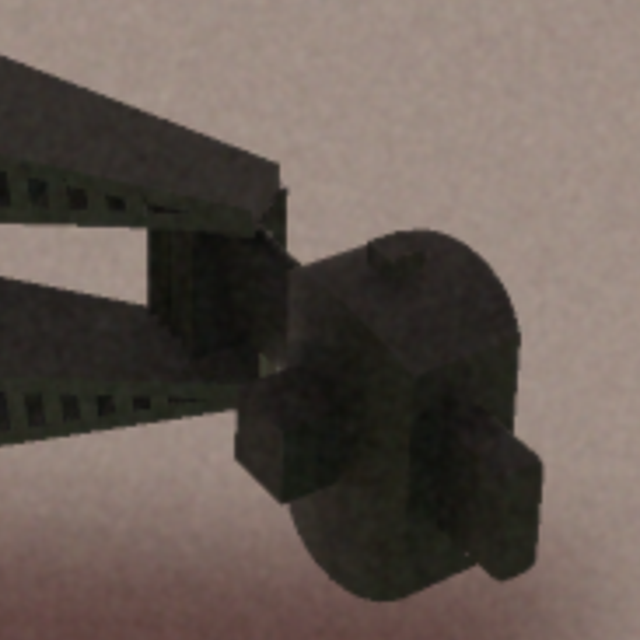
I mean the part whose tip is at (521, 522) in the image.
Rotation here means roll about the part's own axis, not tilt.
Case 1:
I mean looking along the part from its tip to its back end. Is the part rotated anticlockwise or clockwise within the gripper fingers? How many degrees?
clockwise, 6°
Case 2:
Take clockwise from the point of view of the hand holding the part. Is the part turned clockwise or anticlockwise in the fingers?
anticlockwise
